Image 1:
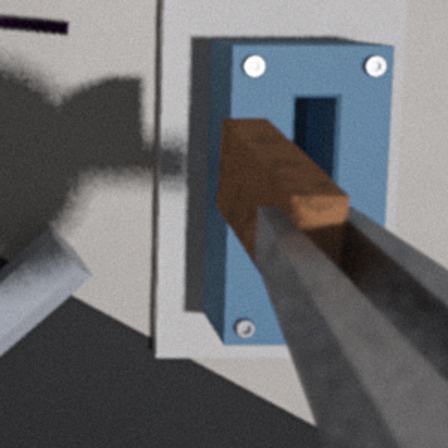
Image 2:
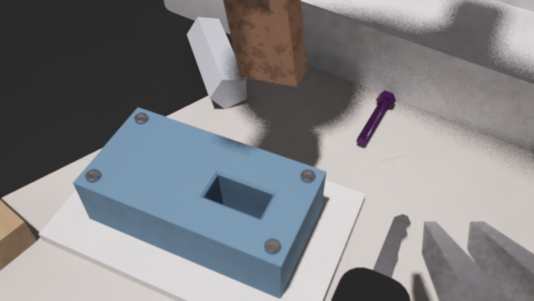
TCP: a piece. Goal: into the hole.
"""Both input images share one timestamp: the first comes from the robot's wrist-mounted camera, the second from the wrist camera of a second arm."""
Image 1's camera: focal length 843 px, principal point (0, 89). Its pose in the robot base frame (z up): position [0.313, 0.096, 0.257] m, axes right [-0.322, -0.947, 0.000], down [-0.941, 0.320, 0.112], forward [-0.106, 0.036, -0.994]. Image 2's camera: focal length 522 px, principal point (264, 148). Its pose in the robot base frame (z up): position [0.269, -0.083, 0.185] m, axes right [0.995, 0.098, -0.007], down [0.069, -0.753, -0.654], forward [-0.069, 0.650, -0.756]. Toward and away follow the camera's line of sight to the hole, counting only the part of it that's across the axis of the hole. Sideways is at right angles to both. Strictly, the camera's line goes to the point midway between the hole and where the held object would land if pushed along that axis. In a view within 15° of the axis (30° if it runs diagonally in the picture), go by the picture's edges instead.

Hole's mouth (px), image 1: (315, 139)
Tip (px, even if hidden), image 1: (239, 160)
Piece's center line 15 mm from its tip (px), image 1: (258, 184)
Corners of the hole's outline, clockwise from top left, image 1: (295, 97), (338, 97), (334, 181), (292, 181)
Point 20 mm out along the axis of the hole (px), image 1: (345, 153)
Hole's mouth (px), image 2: (238, 194)
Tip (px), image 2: (273, 75)
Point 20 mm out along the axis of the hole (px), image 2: (235, 159)
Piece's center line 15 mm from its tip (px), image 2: (268, 39)
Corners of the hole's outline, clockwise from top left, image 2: (217, 173), (273, 193), (260, 217), (202, 195)
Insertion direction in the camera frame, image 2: [0.01, 0.65, 0.76]
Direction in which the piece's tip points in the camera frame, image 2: [0.14, 0.69, 0.71]
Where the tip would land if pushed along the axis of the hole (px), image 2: (273, 139)
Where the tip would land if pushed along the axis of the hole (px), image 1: (205, 136)
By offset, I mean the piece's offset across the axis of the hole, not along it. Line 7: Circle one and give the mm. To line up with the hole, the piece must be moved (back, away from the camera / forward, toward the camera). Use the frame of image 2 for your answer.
Forward, toward the camera, 27 mm
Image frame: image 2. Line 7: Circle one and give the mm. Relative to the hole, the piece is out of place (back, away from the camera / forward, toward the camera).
Back, away from the camera, 27 mm
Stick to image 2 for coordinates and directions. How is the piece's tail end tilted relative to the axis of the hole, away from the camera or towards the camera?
Away
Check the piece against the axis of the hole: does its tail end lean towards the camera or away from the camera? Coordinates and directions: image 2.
Away
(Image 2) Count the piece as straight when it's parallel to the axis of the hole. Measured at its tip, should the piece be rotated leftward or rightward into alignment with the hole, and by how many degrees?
Leftward, 7°
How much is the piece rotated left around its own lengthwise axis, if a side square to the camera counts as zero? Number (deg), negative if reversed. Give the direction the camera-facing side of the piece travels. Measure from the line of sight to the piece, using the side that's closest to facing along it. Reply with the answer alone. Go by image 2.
30
